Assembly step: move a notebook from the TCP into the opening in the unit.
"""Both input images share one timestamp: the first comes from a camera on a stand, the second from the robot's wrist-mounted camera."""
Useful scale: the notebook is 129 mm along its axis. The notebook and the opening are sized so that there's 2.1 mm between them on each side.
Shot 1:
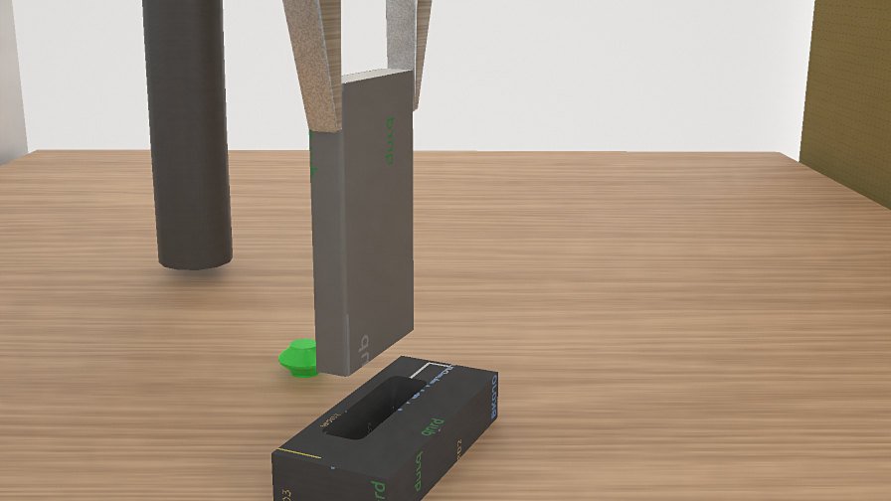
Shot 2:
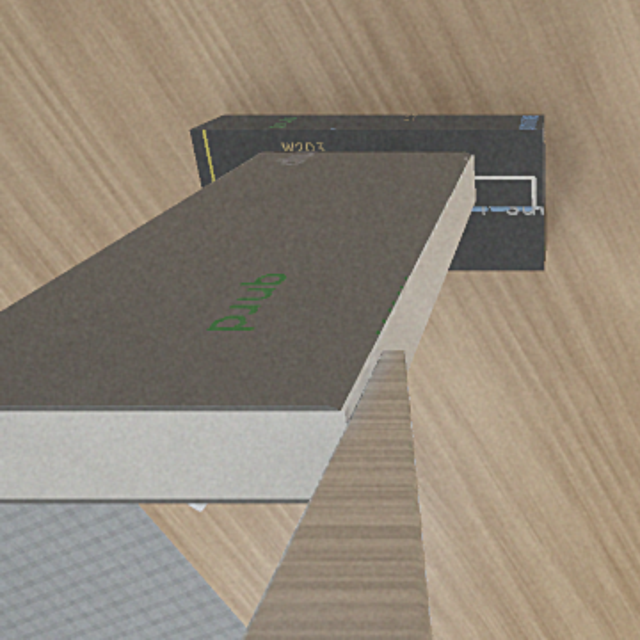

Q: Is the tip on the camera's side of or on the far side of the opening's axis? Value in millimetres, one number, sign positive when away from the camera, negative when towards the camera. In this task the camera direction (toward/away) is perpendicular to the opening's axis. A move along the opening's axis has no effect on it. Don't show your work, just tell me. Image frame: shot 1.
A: 10

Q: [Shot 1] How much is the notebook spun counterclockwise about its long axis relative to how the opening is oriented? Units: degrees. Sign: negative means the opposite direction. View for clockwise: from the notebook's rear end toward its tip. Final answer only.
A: 0

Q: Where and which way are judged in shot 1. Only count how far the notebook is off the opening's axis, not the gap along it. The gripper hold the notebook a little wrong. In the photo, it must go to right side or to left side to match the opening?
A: Right side

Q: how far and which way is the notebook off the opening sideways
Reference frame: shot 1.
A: 4 mm left

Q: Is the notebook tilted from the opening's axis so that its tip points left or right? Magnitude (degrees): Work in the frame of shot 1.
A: 0°
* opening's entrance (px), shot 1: (377, 405)
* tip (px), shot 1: (367, 348)
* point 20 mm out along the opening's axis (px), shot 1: (377, 366)
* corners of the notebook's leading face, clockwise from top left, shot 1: (314, 371), (385, 323), (415, 328), (347, 377)
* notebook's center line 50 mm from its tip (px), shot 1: (366, 247)
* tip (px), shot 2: (367, 177)
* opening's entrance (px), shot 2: (371, 179)
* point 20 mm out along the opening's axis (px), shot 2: (354, 197)
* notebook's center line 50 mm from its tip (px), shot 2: (310, 237)
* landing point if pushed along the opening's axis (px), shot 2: (387, 156)
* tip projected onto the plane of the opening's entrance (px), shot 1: (368, 397)

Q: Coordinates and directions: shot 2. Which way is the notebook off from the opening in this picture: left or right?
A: right
